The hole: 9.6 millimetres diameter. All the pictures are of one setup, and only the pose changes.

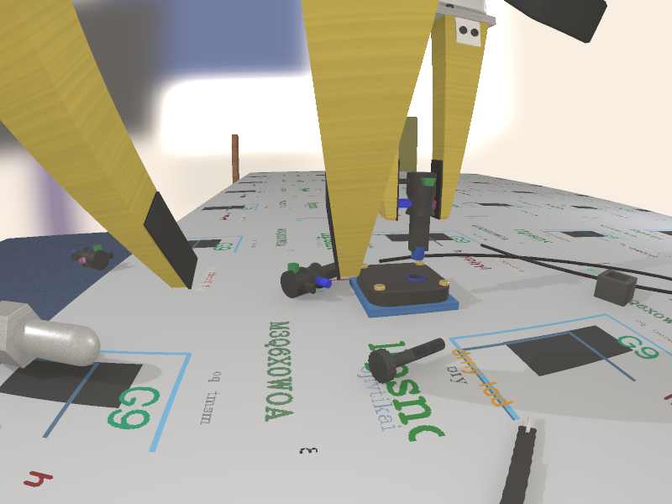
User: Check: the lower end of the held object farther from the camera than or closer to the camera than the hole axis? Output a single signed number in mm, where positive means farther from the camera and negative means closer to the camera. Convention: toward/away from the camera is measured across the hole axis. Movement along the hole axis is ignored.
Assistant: 0

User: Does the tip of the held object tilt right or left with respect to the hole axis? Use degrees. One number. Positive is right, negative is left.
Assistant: 0

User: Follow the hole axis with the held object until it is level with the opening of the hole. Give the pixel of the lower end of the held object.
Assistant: (416, 276)

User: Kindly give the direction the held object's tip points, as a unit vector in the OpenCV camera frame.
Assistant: [0.00, 0.96, 0.27]

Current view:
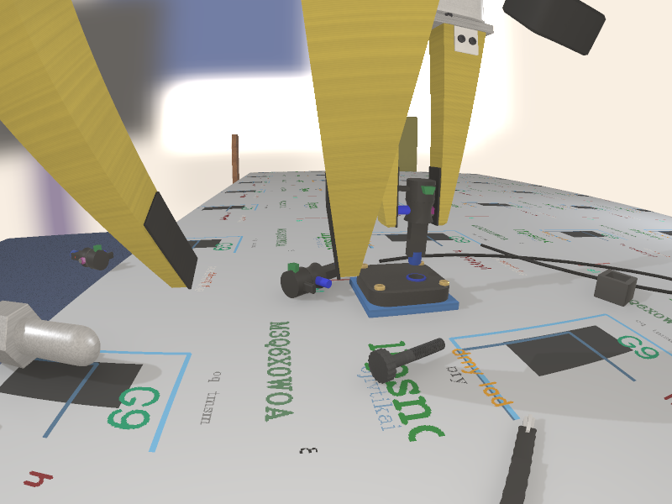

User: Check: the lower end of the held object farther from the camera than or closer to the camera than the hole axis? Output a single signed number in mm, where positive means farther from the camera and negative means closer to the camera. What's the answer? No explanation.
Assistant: 4

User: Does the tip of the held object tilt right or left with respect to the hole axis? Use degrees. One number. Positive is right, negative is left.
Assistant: -2

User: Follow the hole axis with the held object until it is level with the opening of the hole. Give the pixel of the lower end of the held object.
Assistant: (413, 274)

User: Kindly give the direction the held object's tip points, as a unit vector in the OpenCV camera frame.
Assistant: [-0.03, 0.95, 0.31]

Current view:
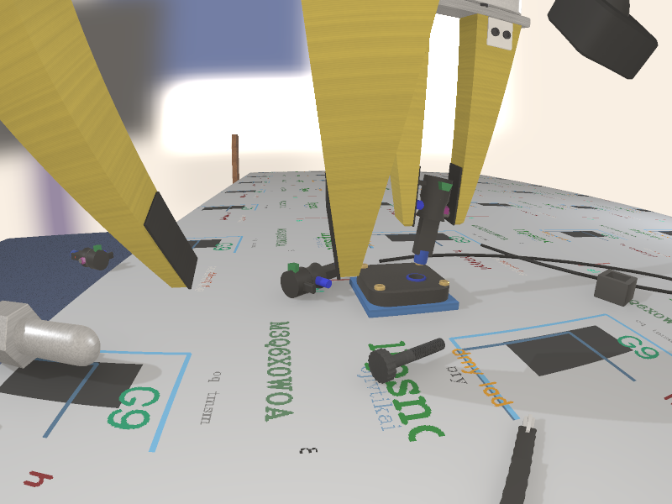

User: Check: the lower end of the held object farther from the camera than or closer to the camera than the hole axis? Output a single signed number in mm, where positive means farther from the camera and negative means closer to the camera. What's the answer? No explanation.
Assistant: -4

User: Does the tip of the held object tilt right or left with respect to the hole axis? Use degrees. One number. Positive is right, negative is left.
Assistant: -9

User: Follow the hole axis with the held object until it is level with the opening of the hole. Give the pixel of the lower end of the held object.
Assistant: (418, 278)

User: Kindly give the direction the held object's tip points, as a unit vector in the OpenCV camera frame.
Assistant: [-0.18, 0.96, 0.23]

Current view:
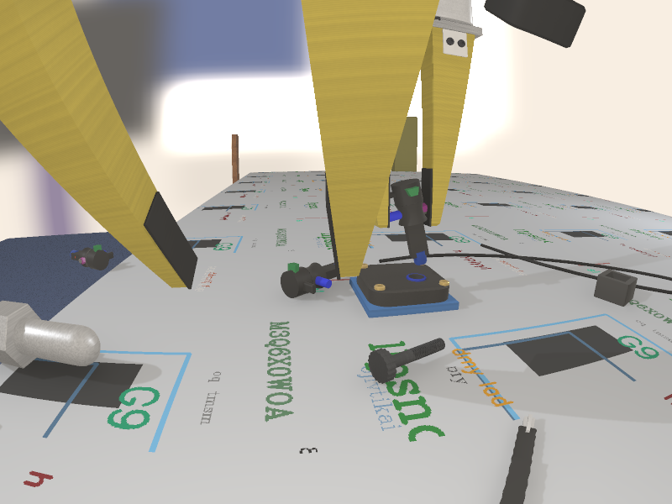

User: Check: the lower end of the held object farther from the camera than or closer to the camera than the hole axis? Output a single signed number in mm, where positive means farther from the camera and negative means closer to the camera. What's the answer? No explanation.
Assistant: 7

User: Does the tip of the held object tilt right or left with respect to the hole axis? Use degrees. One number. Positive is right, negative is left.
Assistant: 13

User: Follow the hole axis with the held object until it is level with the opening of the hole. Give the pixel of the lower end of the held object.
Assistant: (420, 273)

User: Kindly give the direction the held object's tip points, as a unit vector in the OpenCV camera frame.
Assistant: [0.25, 0.92, 0.31]

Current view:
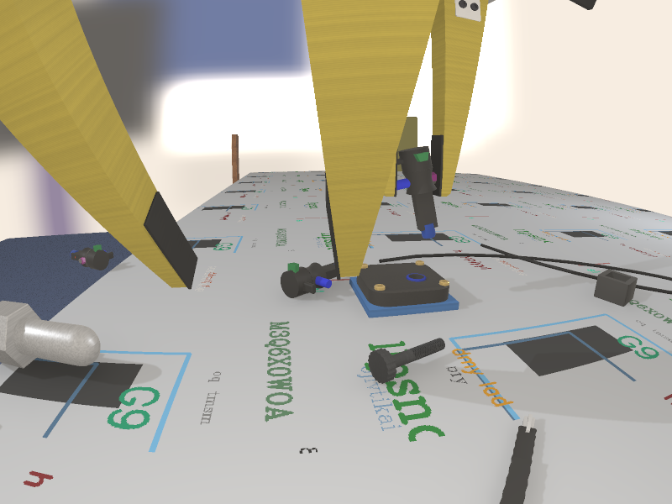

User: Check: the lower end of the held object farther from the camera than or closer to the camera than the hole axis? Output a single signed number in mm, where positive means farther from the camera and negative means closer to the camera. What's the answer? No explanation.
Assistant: -4

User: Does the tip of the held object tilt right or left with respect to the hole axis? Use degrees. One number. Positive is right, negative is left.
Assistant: 12

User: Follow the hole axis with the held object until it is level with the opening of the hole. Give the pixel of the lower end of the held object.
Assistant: (426, 279)

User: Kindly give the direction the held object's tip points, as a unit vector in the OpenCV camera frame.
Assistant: [0.22, 0.93, 0.29]

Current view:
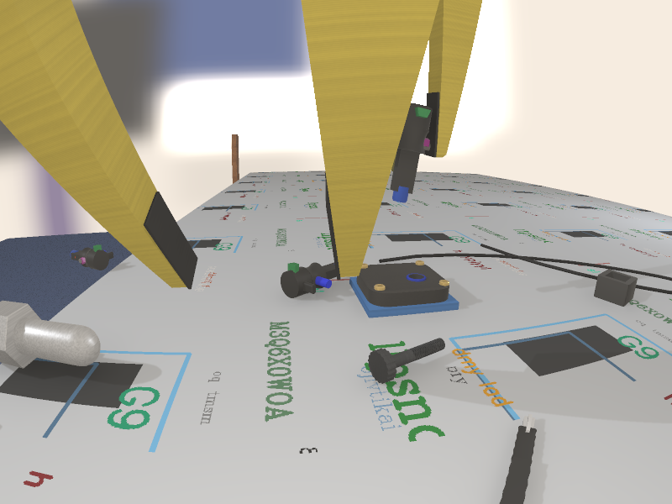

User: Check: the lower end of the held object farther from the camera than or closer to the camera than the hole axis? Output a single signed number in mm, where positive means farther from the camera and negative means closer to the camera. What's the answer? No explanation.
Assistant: -21

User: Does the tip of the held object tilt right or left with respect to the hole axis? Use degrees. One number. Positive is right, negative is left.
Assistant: -9

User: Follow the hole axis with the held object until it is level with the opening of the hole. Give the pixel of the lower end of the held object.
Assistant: (395, 286)

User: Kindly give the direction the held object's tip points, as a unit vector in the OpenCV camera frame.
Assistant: [-0.16, 0.96, 0.25]

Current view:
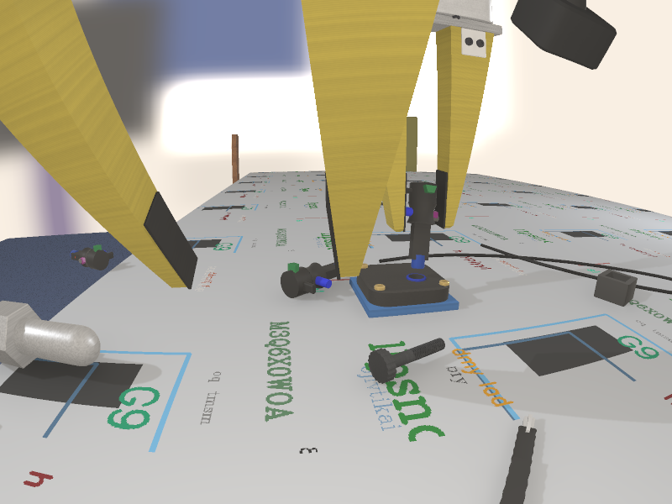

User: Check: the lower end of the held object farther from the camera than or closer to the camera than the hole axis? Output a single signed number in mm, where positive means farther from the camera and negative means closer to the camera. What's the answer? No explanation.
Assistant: 0

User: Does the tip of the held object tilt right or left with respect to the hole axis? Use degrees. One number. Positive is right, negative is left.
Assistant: -1

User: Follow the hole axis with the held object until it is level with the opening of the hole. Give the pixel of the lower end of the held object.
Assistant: (417, 276)

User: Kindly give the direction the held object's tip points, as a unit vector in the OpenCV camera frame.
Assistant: [-0.08, 1.00, 0.01]

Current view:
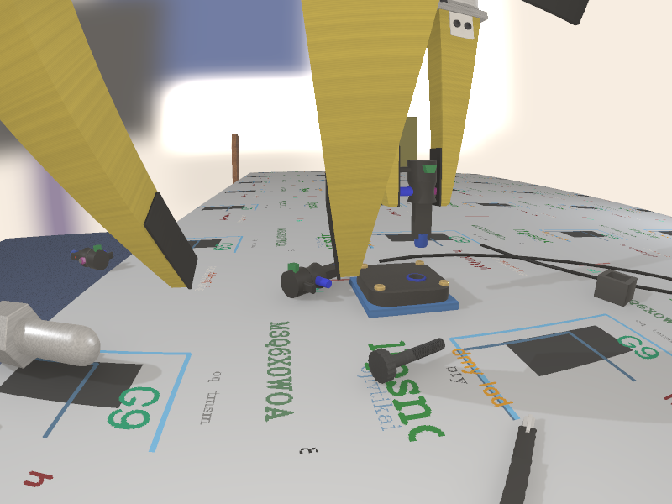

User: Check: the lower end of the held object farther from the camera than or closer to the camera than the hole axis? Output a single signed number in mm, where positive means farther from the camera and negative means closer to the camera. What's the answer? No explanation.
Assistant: 4

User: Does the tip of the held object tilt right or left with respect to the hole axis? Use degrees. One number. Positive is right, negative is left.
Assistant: 2

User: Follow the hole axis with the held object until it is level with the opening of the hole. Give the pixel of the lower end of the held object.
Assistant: (418, 274)

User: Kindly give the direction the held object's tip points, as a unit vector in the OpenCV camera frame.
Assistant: [0.03, 0.96, 0.28]
